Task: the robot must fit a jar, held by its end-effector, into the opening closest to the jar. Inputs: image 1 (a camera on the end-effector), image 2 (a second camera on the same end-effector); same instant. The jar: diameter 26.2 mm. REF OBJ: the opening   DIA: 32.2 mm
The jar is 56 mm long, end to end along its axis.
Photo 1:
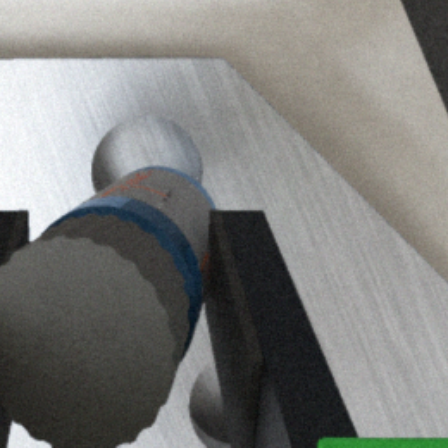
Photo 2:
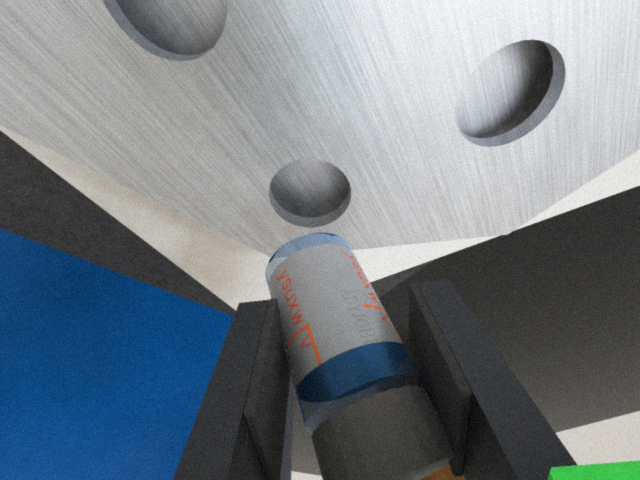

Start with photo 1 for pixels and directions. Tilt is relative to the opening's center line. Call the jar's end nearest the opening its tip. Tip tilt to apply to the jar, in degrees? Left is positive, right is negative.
+17°

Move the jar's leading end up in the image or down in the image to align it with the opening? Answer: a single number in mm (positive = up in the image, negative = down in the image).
3

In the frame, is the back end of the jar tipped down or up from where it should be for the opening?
up

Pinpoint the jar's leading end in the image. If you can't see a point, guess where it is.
(160, 226)

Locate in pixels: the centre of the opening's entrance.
(147, 171)

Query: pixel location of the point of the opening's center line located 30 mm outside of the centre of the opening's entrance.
(156, 201)

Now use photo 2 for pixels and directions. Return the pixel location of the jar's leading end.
(307, 261)

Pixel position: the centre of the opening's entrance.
(310, 196)

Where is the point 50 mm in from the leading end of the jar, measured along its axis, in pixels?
(381, 446)

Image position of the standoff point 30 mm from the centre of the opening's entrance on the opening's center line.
(309, 249)

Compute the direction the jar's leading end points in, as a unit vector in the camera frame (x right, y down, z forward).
[-0.31, -0.68, 0.67]

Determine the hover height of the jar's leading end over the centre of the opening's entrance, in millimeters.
38 mm

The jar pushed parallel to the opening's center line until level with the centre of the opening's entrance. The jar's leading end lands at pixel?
(308, 189)

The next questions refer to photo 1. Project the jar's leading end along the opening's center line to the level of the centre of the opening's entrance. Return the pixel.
(147, 182)

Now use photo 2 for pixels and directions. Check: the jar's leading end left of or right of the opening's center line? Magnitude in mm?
Left, 1 mm
